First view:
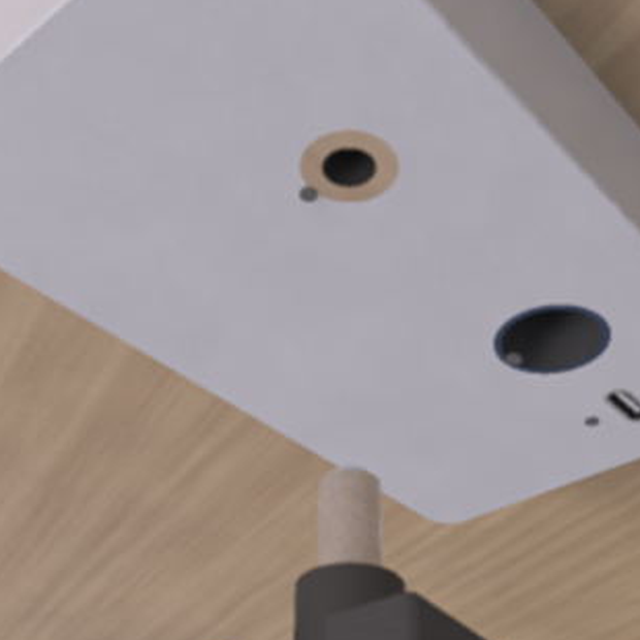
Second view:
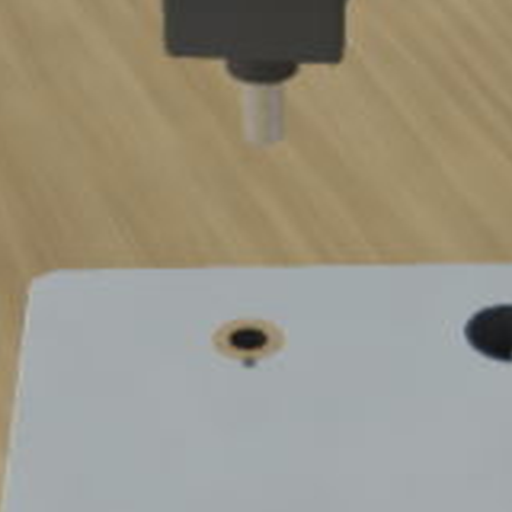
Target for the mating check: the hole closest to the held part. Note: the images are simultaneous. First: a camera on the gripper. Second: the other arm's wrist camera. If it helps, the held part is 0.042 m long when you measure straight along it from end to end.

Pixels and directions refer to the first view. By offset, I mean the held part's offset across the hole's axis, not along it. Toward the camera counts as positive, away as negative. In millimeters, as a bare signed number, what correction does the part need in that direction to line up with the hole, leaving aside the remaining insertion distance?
3
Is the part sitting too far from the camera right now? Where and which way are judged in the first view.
Yes
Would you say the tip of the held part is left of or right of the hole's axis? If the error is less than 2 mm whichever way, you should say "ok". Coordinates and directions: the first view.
ok
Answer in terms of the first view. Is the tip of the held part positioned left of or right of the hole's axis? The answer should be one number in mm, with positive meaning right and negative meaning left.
0
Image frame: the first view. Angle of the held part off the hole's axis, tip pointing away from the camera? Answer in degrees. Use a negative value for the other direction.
+1.4
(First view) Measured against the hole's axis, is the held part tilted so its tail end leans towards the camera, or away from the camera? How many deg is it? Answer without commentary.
towards, 1.4°
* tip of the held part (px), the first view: (350, 476)
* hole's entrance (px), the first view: (349, 167)
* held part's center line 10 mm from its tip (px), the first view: (350, 576)
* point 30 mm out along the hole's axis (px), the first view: (346, 413)
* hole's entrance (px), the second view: (248, 339)
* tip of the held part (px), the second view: (263, 139)
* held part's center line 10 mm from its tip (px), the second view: (262, 74)
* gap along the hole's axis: 35 mm
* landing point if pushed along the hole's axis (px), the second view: (263, 344)
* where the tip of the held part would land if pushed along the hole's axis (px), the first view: (353, 185)
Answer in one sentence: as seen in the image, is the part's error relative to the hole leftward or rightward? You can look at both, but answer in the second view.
Its error is rightward.
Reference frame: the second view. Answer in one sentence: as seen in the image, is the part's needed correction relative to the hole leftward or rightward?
Its needed correction is leftward.
